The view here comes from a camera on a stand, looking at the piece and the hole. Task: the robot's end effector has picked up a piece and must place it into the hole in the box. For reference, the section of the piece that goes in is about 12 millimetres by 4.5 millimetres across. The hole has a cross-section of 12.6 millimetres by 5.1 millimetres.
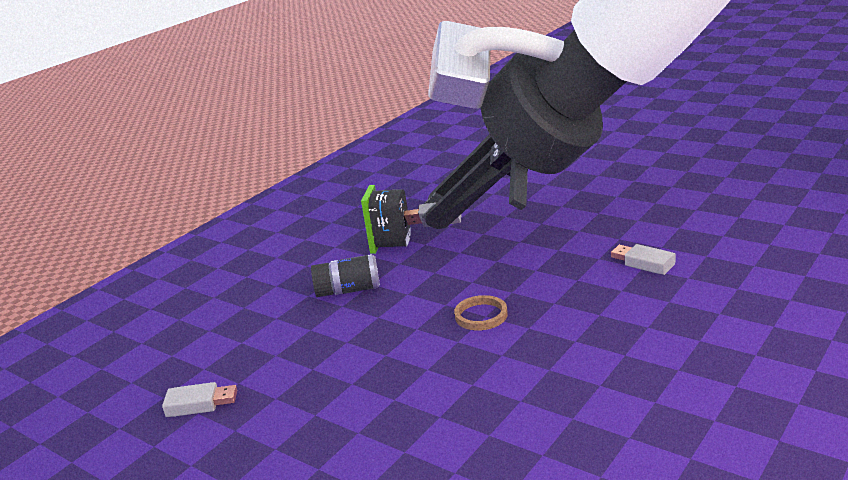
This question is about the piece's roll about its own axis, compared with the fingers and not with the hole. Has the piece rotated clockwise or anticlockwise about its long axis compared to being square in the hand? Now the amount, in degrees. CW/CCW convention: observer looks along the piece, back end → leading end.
Can't tell exactly from this view: probably between 17° clockwise and 12° anticlockwise. A closer look or another angle would help.
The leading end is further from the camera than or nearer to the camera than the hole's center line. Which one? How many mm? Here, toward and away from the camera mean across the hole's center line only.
Hard to tell from this view: somewhere between 9 mm nearer and 6 mm further. I'd look again from closer, or from another side.
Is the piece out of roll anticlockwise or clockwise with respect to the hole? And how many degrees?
Can't tell exactly from this view: somewhere between 15° anticlockwise and 45° anticlockwise. A closer look or another angle would help.
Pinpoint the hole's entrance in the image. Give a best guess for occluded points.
(404, 219)
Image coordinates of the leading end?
(406, 218)
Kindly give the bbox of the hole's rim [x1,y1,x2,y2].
[403, 210, 406, 228]
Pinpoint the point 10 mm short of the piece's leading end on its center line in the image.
(418, 216)
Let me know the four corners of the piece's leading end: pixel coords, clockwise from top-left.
(404, 210), (408, 220), (408, 225), (403, 215)
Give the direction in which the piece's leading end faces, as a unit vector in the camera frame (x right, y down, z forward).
[-0.96, 0.11, 0.25]
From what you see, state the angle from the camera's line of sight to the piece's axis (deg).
75°
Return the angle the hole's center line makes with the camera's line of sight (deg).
77°
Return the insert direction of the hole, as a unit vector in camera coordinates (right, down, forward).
[-0.98, 0.03, 0.20]
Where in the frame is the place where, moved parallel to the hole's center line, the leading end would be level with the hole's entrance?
(405, 218)
